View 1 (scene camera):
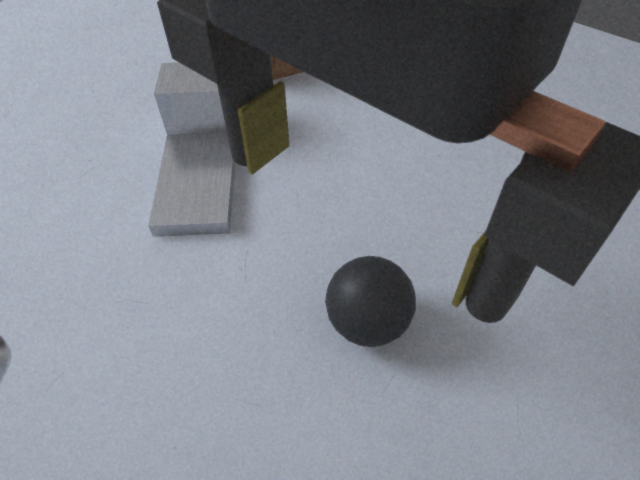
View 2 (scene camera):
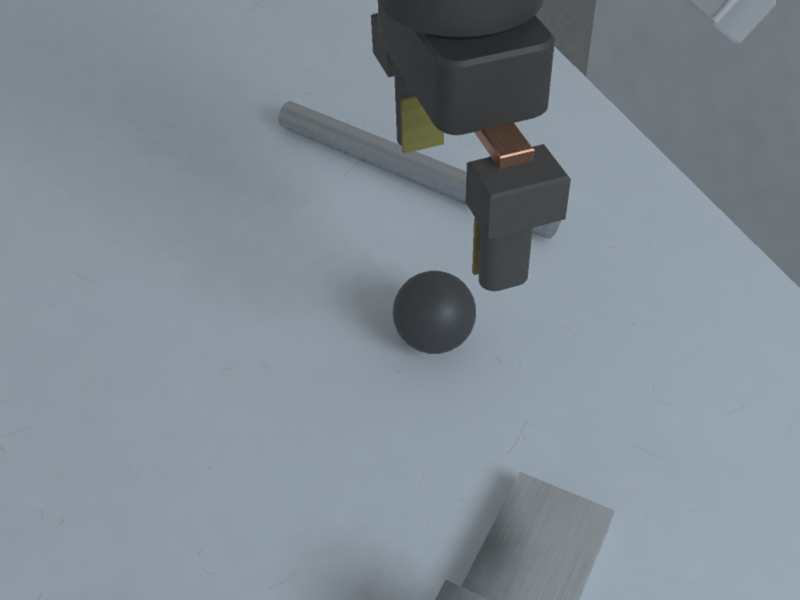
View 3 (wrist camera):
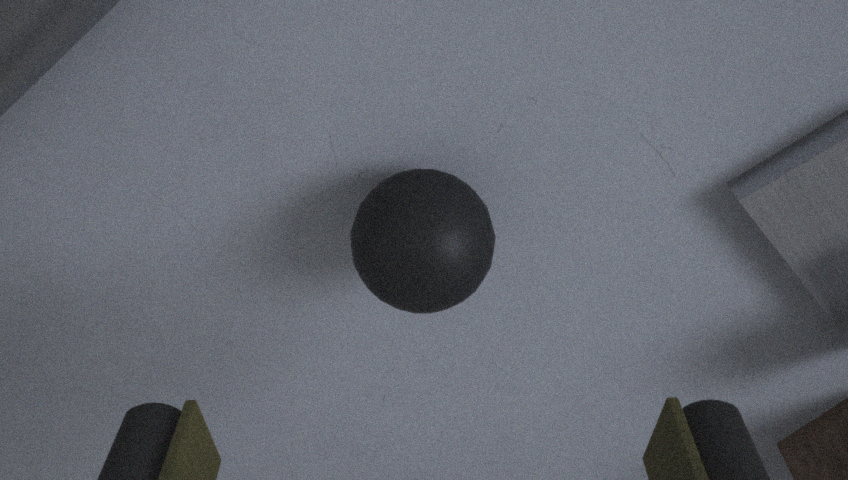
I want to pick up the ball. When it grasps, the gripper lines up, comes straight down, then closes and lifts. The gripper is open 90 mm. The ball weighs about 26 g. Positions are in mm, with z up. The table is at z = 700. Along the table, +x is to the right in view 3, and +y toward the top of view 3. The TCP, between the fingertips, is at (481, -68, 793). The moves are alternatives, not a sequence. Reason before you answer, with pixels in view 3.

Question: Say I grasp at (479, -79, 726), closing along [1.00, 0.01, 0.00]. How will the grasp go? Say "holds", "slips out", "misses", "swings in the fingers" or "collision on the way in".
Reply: Open fingertips: (271, 251) and (574, 249)
Their height above the table: 26 mm
Way in: clear.
The fingers overlap it by 17 mm from their tips.
Width at the pads: 41 mm
Once gripped, the pads press on it about 10° from head-on.
Weight: about 26 g
Center of mass: (422, 241), 1 mm horizontally from the middle of where it's gripped
The pads can hold that.
Answer: holds

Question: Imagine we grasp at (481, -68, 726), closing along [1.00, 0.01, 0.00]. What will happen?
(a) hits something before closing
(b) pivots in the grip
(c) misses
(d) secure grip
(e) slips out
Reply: Open fingertips: (272, 224) and (587, 221)
Their height above the table: 26 mm
Way in: clear.
The fingers overlap it by 17 mm from their tips.
Width at the pads: 41 mm
Once gripped, the pads press on it about 10° from head-on.
Weight: about 26 g
Center of mass: (422, 241), 10 mm horizontally from the middle of where it's gripped
The pads can hold that.
Answer: d

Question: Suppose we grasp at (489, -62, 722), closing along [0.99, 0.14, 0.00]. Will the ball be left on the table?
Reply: Open fingertips: (303, 216) and (617, 179)
Their height above the table: 22 mm
Way in: clear.
The fingers overlap it by 21 mm from their tips.
Width at the pads: 40 mm
Once gripped, the pads press on it about 20° from head-on.
Weight: about 26 g
Center of mass: (422, 241), 13 mm horizontally from the middle of where it's gripped
The pads can hold that.
Answer: No

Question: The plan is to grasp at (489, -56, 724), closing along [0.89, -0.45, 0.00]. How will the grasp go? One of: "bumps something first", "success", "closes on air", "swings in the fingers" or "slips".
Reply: Open fingertips: (304, 119) and (592, 239)
Their height above the table: 24 mm
Way in: clear.
The fingers overlap it by 14 mm from their tips.
They meet a corner or a slope.
That's too steep for friction to hold.
Answer: slips
